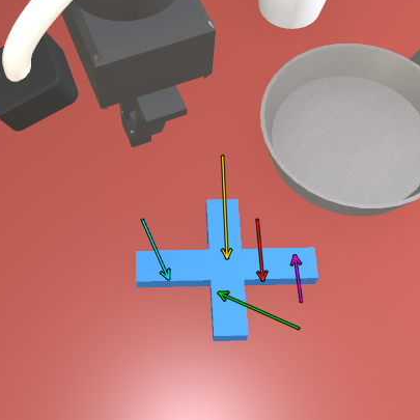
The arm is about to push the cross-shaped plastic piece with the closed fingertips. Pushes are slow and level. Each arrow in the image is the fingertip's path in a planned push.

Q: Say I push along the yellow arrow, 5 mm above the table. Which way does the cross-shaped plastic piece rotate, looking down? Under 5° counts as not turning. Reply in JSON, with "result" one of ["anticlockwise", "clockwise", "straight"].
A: {"result": "straight"}
